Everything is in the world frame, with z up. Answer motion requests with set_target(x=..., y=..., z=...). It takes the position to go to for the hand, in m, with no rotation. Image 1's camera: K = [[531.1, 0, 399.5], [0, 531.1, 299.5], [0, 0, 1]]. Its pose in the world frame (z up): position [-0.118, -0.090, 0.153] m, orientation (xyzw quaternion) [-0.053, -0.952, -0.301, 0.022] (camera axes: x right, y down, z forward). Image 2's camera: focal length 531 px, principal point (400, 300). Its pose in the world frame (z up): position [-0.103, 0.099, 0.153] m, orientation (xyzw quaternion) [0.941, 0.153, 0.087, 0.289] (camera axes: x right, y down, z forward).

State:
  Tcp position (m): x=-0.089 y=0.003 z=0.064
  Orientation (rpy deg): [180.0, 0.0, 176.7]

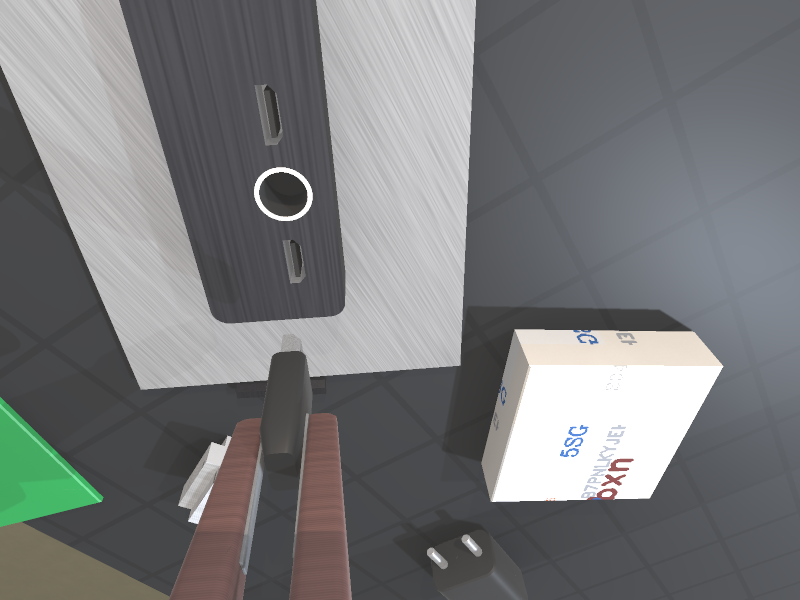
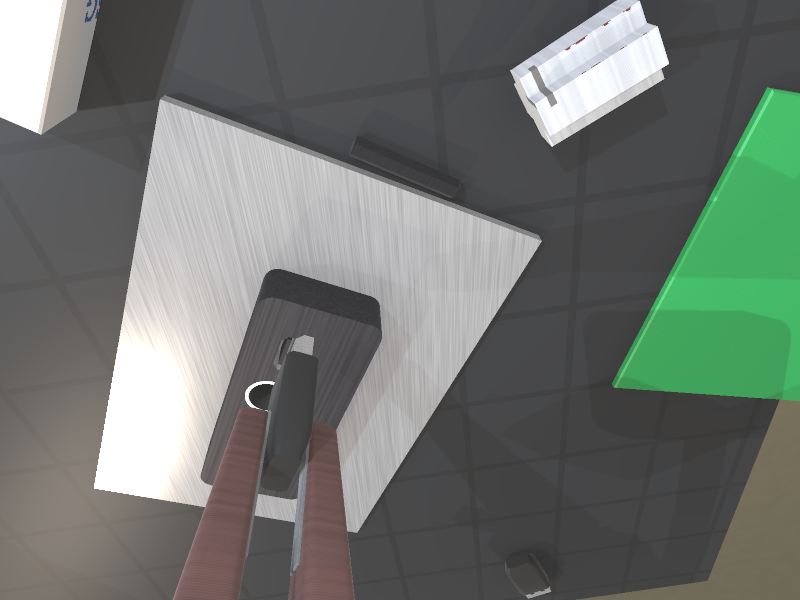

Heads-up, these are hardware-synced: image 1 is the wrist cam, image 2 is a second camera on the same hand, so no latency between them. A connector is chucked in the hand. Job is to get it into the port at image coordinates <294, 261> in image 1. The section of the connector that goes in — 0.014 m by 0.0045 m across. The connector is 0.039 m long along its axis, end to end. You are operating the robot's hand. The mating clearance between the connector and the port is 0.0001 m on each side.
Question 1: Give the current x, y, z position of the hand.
x=-0.089 y=0.003 z=0.064

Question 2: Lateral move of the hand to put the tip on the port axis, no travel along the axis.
set_target(x=-0.091, y=-0.015, z=0.064)
